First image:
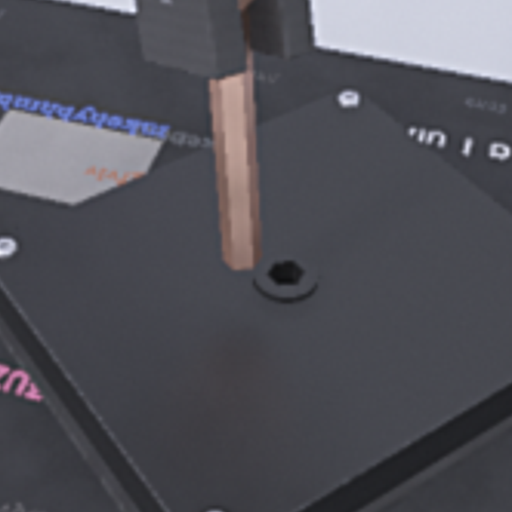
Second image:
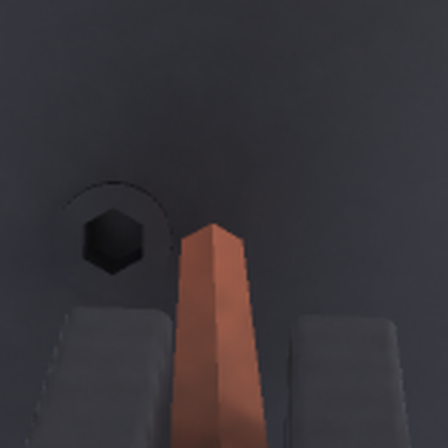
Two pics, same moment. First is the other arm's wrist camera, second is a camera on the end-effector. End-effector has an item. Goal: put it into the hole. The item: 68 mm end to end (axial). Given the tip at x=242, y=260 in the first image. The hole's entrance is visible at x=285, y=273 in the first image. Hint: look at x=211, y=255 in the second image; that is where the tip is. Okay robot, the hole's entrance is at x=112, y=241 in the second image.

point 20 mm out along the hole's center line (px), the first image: x=289, y=207
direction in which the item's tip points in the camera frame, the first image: [0.06, 0.81, 0.58]
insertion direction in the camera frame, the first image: [-0.01, 0.74, 0.67]
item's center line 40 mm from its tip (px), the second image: x=216, y=412
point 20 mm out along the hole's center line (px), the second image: x=99, y=274
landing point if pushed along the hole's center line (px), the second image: x=209, y=238
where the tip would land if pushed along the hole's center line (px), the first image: x=241, y=296

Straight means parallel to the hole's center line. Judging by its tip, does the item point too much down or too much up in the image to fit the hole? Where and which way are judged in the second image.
up

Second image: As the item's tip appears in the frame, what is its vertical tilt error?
Tip tilted up

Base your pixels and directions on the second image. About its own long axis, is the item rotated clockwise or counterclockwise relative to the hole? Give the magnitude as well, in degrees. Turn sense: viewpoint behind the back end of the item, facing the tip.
clockwise, 1 deg

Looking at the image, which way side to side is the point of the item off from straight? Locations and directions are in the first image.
Right

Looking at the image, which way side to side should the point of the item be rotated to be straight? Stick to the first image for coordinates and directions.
Left
